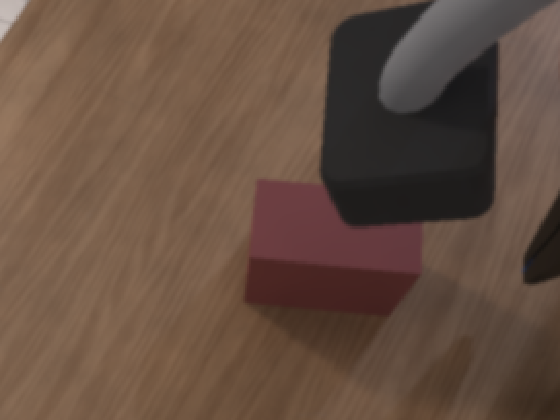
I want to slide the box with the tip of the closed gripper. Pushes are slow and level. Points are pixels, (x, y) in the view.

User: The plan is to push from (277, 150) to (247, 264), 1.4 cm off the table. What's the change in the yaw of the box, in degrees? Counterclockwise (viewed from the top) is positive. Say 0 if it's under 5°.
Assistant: 40
